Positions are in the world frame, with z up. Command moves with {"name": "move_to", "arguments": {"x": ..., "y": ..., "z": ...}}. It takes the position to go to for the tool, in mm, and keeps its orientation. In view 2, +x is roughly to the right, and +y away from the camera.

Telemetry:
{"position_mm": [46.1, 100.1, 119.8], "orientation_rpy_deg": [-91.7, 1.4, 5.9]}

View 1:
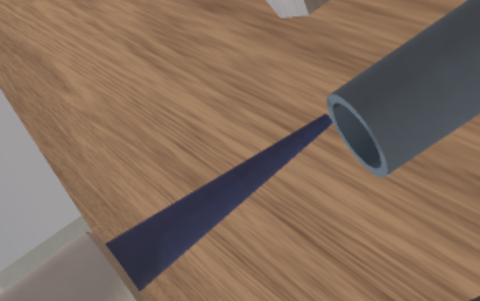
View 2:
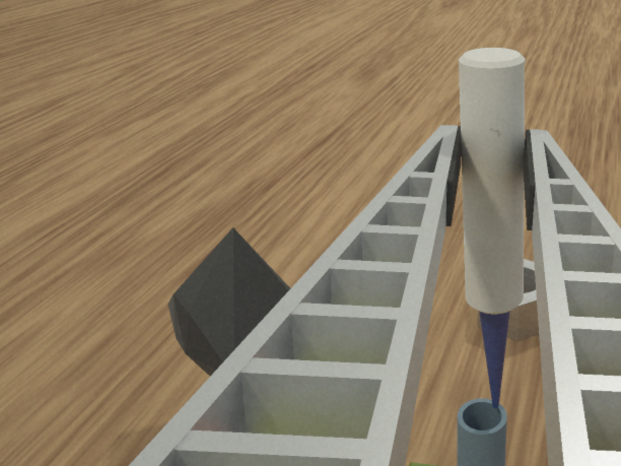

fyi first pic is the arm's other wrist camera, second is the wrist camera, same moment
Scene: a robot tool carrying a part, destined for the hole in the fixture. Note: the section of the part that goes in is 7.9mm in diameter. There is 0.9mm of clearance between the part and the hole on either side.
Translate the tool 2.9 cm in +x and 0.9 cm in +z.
{"name": "move_to", "arguments": {"x": 75.1, "y": 100.1, "z": 128.8}}
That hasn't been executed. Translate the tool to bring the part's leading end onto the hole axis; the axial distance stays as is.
{"name": "move_to", "arguments": {"x": 43.0, "y": 97.7, "z": 119.8}}
